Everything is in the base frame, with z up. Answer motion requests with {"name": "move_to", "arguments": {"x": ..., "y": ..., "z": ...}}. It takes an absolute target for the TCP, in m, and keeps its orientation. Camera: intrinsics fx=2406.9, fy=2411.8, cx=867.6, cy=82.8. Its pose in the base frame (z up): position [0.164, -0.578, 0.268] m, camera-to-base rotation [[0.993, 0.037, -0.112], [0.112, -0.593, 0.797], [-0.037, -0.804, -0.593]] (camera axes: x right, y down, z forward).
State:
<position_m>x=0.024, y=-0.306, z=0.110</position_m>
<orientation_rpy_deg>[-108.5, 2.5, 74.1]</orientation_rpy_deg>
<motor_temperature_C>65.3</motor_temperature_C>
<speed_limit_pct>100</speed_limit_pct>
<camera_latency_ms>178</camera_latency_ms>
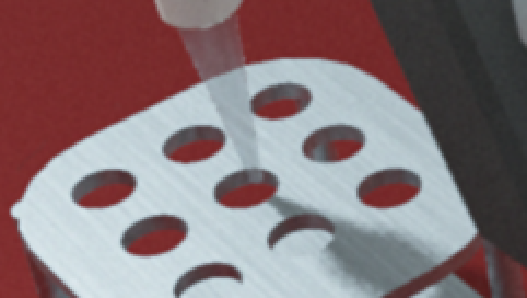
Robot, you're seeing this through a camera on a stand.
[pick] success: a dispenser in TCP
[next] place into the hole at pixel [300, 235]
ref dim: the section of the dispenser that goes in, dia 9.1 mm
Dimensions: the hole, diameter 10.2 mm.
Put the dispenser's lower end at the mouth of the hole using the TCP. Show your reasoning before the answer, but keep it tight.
Now at x=0.024, y=-0.306, z=0.110
Move by x=0.009, y=-0.009, z=-0.003
x: 0.024 + 0.009 = 0.033
y: -0.306 - 0.009 = -0.315
z: 0.110 - 0.003 = 0.107
So: {"name": "move_to", "arguments": {"x": 0.033, "y": -0.315, "z": 0.107}}
